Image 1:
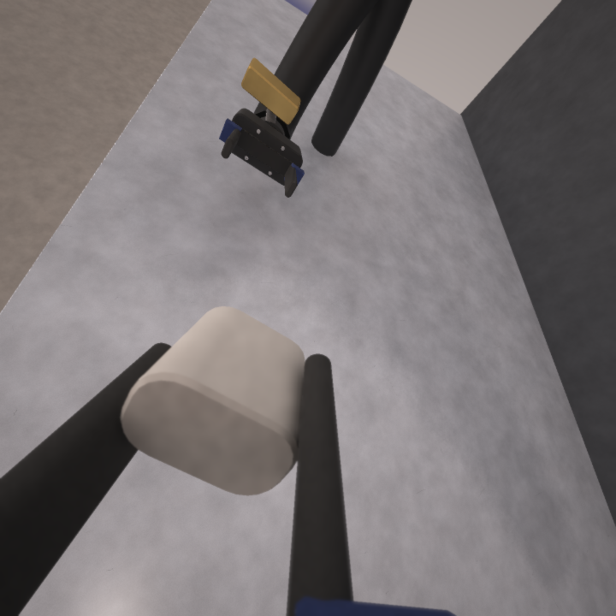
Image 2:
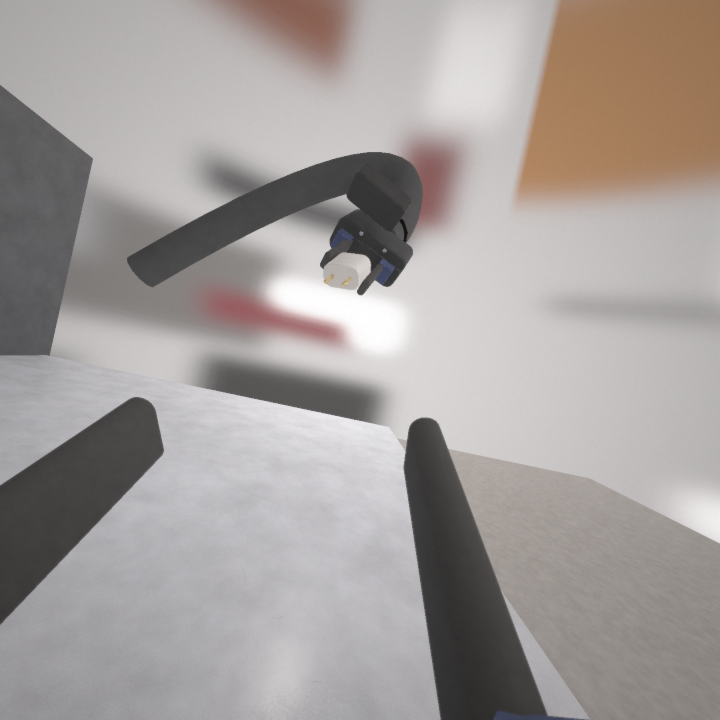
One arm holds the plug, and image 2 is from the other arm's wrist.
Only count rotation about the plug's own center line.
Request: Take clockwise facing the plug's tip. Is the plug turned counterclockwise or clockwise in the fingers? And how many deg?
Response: 29 degrees counterclockwise

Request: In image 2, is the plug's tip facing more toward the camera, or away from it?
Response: Toward
